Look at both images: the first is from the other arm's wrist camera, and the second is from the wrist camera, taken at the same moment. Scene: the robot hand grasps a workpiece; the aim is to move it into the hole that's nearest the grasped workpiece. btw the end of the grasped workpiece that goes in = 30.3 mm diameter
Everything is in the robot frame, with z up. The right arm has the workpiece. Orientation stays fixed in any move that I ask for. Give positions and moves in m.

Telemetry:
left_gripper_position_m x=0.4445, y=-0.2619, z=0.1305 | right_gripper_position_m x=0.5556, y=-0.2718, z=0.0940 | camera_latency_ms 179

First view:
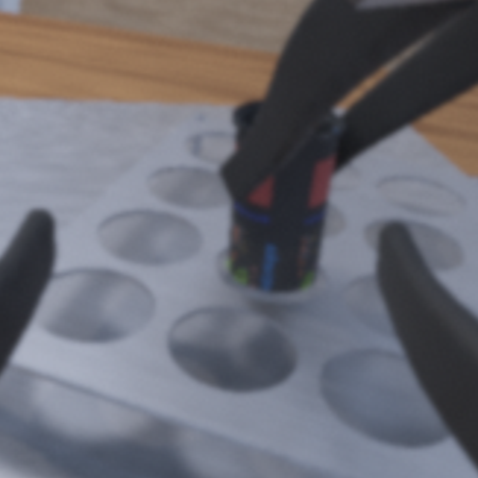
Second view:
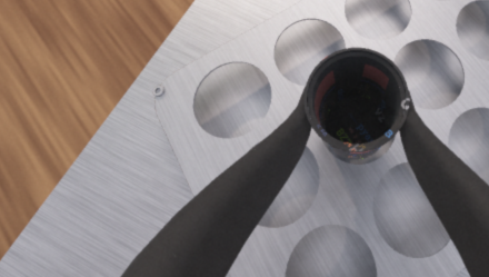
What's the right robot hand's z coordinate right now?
0.0940 m
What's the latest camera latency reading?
179 ms
